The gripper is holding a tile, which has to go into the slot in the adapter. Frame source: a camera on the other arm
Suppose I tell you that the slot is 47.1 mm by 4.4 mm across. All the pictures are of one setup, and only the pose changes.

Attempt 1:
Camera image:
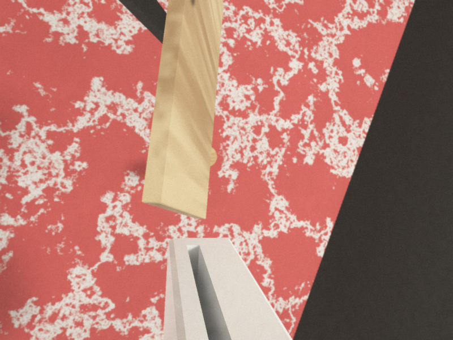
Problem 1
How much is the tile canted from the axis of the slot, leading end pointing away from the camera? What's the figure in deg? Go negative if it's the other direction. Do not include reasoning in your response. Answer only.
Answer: -20
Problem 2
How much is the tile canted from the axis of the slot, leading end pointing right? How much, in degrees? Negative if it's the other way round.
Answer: -1
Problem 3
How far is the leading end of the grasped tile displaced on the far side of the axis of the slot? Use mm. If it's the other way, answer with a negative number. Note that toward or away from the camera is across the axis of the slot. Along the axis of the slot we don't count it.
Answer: -1
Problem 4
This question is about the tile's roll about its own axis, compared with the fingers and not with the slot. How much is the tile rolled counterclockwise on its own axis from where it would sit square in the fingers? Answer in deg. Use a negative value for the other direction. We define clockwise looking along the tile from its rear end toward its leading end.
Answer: -20
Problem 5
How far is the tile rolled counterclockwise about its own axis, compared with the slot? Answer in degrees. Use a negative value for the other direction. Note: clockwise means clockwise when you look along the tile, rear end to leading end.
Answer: -20
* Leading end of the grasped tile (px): (183, 213)
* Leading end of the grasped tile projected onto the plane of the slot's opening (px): (179, 281)
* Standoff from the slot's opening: 18 mm

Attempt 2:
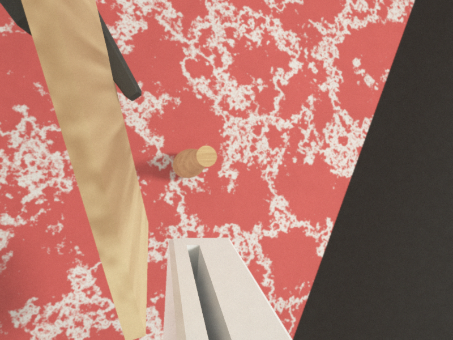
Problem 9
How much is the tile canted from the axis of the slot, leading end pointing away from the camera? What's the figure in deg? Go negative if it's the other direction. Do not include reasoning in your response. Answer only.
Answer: 8
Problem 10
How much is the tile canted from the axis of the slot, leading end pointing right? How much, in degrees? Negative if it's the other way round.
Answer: 13
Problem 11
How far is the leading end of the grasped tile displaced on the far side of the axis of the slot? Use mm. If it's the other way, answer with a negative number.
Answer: -1
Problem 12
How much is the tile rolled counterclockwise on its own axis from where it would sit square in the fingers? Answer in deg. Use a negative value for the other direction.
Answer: 14
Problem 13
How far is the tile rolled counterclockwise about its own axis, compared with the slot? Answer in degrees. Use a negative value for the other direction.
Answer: 1
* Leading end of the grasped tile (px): (140, 266)
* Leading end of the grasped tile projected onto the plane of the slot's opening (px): (139, 282)
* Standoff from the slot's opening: 4 mm

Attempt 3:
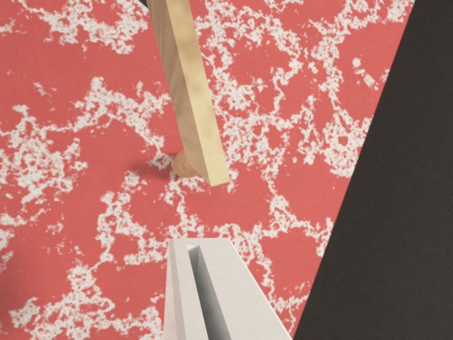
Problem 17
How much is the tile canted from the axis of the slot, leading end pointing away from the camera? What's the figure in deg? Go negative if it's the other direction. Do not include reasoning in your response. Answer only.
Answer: 2
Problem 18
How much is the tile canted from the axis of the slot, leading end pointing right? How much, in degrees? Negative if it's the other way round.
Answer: 17
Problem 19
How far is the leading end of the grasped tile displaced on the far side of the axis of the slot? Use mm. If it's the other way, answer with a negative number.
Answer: -1
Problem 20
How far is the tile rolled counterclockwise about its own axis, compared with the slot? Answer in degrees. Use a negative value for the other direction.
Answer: 0
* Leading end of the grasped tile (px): (202, 168)
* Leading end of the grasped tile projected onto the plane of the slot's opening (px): (194, 280)
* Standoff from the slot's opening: 30 mm

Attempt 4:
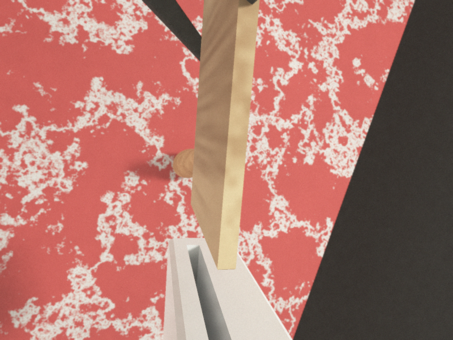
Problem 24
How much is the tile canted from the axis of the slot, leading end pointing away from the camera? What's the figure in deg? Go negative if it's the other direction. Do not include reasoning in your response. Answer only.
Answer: 0
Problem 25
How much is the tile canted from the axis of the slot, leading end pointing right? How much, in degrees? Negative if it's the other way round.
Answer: 0
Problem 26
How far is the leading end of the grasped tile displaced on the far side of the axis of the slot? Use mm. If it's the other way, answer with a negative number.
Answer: 0
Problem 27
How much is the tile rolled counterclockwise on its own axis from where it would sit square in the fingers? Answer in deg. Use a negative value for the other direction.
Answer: 0
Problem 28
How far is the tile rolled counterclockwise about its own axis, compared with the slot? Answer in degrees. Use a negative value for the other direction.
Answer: 0
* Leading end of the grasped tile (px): (206, 227)
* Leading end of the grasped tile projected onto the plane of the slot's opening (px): (202, 279)
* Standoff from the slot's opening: 15 mm

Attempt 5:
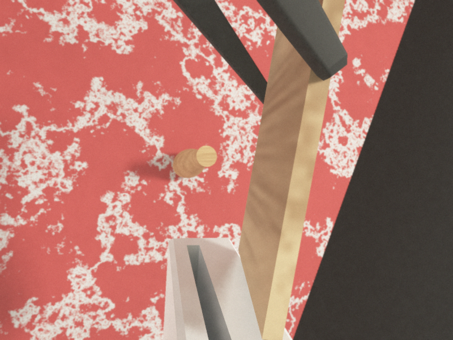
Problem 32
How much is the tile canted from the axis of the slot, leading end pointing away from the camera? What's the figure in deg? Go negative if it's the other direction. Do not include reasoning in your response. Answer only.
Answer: -5
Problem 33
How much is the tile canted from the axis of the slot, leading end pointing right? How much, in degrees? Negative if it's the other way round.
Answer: -5
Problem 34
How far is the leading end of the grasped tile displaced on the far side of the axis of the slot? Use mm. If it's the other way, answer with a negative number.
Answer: -5
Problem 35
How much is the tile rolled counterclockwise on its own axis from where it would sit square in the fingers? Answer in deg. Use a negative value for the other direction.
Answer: 0
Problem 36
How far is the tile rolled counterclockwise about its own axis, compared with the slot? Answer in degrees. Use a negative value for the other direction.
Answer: -11
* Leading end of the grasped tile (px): (253, 282)
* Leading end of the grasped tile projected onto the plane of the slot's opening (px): (251, 294)
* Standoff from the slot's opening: 3 mm
